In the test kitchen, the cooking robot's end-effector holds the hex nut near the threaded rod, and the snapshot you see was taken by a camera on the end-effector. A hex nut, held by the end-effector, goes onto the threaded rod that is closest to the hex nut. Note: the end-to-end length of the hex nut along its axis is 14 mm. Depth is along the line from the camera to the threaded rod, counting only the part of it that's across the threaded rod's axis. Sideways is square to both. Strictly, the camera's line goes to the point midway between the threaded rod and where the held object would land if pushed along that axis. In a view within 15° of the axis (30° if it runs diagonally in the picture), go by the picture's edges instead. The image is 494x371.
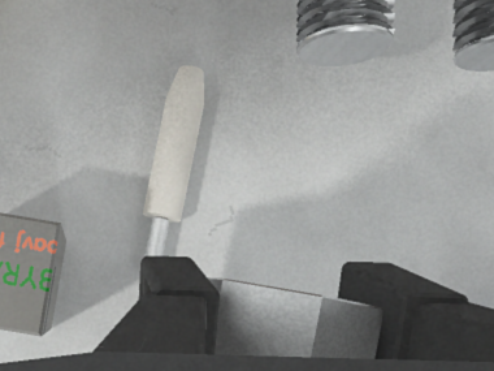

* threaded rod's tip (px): [343, 49]
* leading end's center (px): [288, 291]
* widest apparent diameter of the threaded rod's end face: 92 px
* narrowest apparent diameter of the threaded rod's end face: 33 px
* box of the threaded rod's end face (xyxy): [299, 30, 390, 66]
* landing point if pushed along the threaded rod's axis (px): [292, 45]
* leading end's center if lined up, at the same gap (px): [340, 293]
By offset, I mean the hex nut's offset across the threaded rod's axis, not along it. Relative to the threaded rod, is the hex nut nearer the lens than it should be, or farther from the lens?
Nearer
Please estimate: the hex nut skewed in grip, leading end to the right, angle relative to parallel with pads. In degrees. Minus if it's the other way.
+9
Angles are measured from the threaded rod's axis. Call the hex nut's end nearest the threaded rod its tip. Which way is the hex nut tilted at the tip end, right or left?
Right
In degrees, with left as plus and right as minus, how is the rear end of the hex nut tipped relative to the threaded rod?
+9°
